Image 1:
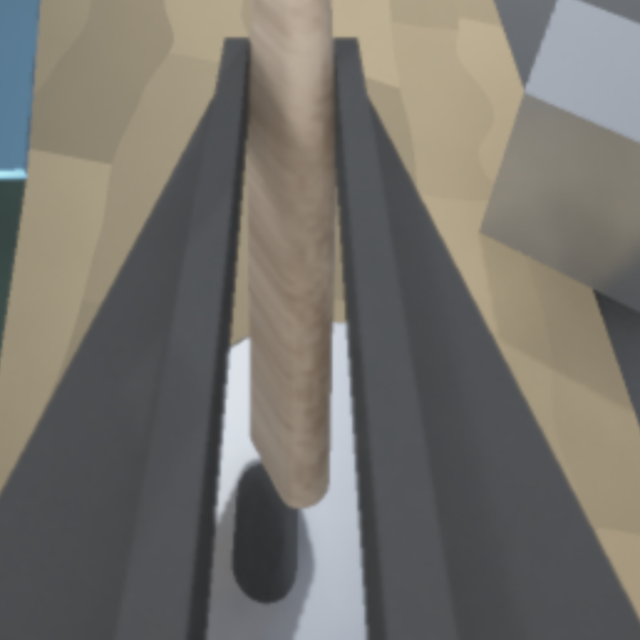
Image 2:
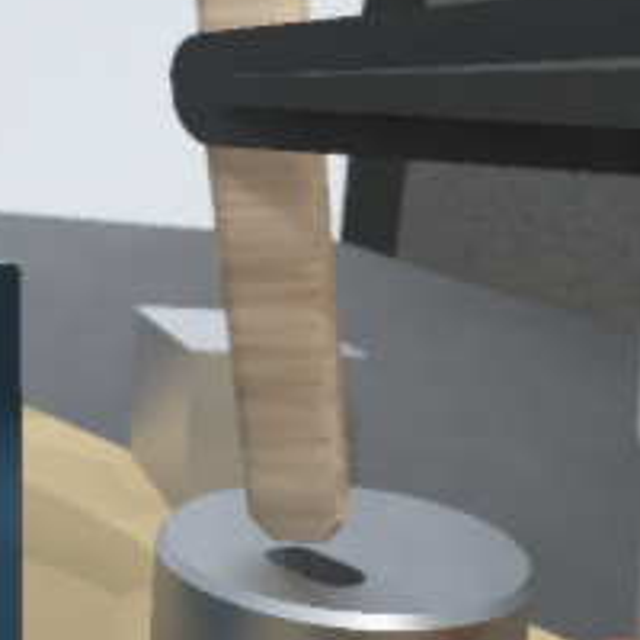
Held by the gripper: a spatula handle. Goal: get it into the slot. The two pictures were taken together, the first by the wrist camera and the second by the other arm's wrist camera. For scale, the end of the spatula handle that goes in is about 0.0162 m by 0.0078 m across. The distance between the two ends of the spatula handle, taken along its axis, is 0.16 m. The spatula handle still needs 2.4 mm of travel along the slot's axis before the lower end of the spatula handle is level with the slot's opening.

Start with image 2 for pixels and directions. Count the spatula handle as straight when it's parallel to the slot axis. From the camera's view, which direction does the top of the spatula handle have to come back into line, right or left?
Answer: Right

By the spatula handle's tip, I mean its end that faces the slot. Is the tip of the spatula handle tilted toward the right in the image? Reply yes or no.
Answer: yes

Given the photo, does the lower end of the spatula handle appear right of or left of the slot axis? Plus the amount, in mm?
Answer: left, 3 mm

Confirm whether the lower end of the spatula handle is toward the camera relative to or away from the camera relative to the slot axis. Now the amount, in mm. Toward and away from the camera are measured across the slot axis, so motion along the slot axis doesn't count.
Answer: away, 6 mm

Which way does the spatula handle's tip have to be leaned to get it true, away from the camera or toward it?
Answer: Toward

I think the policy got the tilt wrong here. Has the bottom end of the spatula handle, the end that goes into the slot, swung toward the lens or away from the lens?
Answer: away

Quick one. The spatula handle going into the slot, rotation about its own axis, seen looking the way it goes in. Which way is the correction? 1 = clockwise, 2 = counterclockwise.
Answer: 1

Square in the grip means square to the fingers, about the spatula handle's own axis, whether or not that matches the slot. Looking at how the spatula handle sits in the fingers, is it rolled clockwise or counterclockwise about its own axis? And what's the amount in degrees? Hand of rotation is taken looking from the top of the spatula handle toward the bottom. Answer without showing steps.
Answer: counterclockwise, 30 degrees
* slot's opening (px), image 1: (265,528)
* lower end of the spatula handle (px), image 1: (288,476)
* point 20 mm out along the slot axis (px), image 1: (294,425)
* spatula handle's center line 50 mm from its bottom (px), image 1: (290,182)
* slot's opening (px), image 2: (315,565)
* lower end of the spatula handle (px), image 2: (301,536)
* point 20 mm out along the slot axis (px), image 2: (328,437)
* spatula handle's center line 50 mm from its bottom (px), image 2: (270,199)
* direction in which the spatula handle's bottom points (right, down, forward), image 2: [0.07, 0.88, 0.47]
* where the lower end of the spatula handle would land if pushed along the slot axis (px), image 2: (300,550)
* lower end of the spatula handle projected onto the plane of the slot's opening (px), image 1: (284,487)
